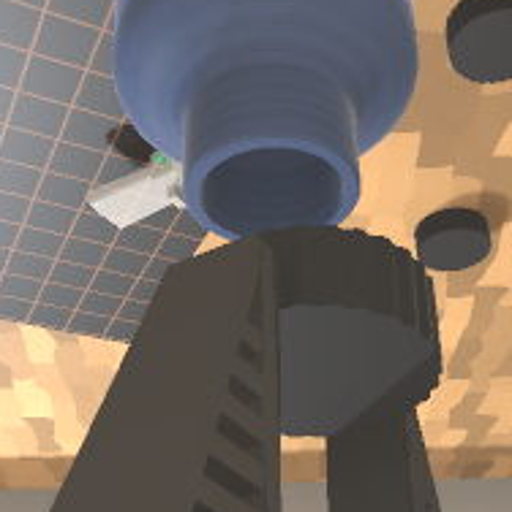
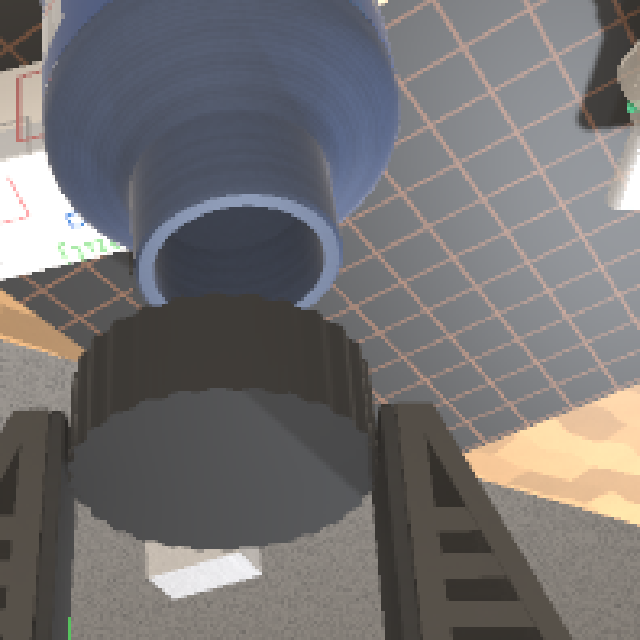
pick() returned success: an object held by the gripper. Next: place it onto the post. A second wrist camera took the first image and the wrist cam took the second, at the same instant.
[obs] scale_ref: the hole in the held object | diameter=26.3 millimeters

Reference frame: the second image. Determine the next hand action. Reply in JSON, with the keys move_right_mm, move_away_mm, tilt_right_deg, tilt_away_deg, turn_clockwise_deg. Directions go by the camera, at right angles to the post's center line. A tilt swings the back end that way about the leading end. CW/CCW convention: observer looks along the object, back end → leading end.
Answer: {"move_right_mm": 3.6, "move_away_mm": 7.1, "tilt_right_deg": 4, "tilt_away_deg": 0, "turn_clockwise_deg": 0}
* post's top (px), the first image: [272, 196]
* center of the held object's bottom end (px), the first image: [309, 304]
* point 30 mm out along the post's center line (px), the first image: [281, 380]
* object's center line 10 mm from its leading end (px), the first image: [311, 371]
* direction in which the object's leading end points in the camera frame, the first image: [-0.02, -0.87, 0.50]
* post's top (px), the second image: [239, 268]
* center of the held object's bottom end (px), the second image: [221, 390]
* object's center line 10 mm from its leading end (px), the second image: [223, 469]
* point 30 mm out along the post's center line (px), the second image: [265, 477]
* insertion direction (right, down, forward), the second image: [-0.08, -0.86, 0.51]
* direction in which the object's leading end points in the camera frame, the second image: [-0.02, -0.86, 0.50]
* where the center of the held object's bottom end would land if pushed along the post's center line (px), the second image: [204, 231]
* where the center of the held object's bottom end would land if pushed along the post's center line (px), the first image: [300, 163]
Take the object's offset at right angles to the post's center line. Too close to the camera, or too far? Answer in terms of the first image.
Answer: Too close.
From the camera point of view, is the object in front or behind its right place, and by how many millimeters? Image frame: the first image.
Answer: In front, 6.8 mm
